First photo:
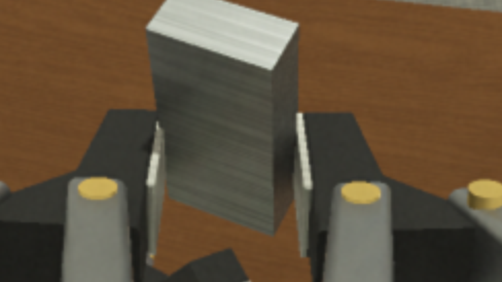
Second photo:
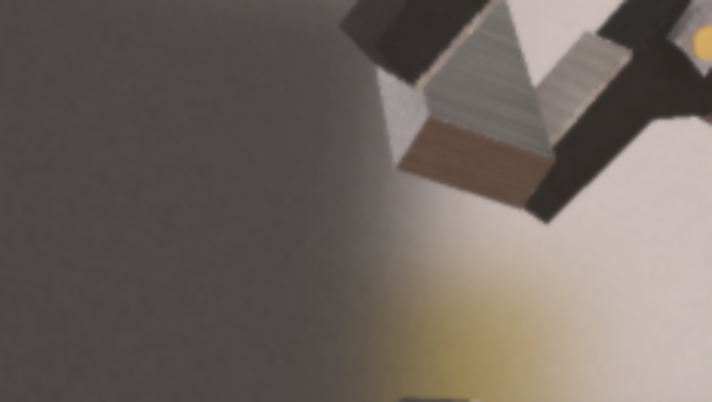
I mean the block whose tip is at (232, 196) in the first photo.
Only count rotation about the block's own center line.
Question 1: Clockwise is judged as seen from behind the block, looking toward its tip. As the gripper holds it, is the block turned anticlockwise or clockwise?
clockwise
